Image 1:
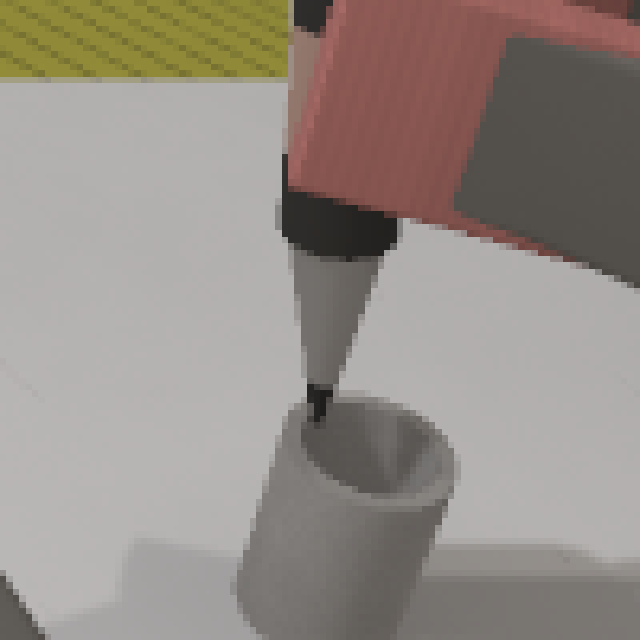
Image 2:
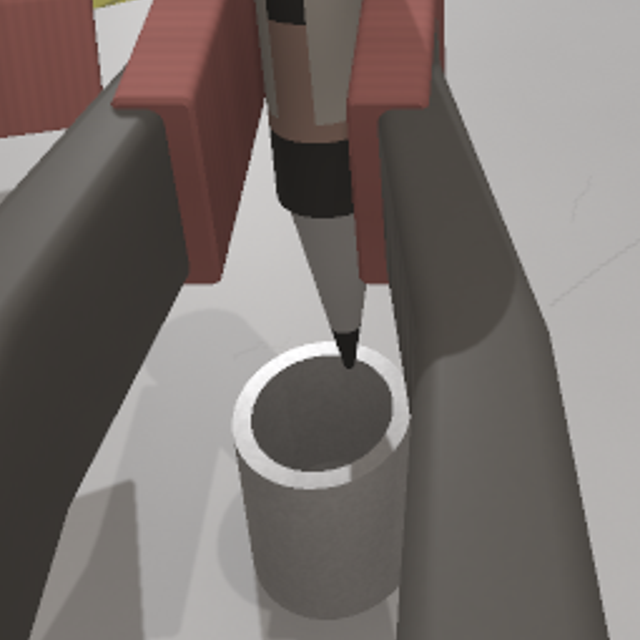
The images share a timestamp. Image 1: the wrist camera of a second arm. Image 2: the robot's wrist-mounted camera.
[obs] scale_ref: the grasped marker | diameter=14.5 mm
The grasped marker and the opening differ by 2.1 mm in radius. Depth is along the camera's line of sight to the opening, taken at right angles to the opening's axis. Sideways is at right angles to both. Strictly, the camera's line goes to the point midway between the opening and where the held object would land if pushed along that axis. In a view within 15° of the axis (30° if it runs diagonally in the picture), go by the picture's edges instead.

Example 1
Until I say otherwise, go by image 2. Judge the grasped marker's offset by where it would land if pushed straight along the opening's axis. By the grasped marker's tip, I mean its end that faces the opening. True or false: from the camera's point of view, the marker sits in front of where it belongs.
False

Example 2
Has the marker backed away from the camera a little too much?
Yes

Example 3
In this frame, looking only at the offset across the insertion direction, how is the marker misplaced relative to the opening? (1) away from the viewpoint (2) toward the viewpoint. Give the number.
1

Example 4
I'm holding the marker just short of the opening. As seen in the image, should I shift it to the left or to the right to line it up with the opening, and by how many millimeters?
To the left, 4.2 mm

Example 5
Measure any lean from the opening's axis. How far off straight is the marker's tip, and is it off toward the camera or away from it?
9°, toward the camera

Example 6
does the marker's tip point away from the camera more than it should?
no
